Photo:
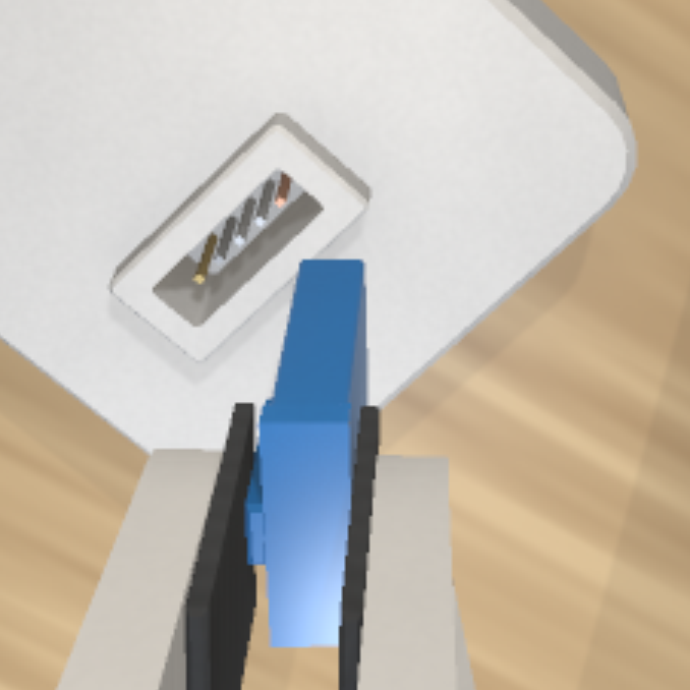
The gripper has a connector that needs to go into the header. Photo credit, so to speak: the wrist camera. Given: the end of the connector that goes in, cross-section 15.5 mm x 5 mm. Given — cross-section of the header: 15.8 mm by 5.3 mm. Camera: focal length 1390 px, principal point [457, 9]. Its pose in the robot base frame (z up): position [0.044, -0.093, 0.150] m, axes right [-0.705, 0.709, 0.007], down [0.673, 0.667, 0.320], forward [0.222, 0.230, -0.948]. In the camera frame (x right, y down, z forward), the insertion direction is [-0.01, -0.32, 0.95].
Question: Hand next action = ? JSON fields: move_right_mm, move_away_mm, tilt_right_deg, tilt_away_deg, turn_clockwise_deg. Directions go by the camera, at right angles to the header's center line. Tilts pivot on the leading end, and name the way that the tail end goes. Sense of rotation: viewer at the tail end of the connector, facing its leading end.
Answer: {"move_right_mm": -9.3, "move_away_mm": -2.6, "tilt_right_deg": 0, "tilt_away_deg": 0, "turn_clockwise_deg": 45}

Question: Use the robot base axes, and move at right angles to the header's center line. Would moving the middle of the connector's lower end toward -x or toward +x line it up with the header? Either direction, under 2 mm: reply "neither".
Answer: +x

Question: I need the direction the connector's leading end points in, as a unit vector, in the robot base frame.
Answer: [0.00, 0.00, -1.00]

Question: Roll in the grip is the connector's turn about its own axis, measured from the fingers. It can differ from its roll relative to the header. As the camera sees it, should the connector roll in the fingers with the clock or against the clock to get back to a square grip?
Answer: with the clock

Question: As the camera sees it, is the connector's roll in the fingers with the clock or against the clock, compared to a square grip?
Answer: against the clock

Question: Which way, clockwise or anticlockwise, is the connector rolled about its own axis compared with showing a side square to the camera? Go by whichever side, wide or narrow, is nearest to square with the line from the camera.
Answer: anticlockwise

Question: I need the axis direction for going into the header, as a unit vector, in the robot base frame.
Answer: [0.00, 0.00, -1.00]

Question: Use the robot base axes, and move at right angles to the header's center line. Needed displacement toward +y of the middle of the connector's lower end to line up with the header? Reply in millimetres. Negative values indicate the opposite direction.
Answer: -9

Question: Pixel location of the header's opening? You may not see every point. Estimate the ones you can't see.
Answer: [236, 249]

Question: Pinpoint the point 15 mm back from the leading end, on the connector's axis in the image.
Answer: [318, 467]

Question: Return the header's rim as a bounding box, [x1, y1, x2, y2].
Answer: [149, 166, 326, 329]

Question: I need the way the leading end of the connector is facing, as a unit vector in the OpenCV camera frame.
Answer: [-0.01, -0.32, 0.95]

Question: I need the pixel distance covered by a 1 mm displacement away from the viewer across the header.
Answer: 10.9

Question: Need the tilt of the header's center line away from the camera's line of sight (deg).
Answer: 30

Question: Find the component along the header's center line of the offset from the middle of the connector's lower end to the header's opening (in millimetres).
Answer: 7

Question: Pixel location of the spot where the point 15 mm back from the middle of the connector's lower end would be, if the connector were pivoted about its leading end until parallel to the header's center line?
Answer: [318, 467]

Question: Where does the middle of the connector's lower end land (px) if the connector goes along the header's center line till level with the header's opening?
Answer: [341, 298]

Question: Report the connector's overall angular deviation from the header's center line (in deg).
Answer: 0
